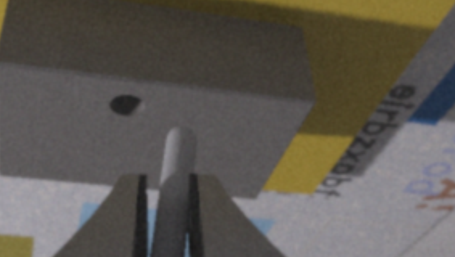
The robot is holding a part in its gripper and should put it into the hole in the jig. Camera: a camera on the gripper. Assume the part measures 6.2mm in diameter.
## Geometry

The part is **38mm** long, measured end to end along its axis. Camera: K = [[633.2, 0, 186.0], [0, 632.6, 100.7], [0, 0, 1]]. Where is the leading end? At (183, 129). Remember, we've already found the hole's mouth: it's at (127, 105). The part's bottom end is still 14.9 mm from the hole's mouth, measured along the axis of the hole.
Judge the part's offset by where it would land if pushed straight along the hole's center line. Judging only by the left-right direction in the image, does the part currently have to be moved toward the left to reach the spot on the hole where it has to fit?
Yes
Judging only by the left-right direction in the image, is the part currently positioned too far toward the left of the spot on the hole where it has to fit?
No
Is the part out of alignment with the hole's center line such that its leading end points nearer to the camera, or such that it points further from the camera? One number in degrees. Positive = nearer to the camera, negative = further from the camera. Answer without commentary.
-2
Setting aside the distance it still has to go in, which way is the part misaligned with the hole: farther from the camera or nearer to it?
Nearer
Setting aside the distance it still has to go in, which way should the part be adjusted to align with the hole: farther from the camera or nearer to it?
Farther
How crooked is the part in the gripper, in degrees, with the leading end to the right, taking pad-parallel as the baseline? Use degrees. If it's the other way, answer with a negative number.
7
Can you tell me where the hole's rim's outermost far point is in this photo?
(127, 116)
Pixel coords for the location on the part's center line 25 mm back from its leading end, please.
(169, 238)
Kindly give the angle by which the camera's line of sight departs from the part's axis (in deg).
52°
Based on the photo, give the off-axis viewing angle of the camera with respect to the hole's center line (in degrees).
52°
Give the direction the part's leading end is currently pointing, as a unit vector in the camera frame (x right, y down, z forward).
[0.10, -0.76, 0.64]
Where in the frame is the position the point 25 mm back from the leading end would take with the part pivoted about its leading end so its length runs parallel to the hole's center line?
(186, 241)
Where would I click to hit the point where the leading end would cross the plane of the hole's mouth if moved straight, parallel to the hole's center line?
(182, 73)
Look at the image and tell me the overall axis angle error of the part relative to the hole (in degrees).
7°
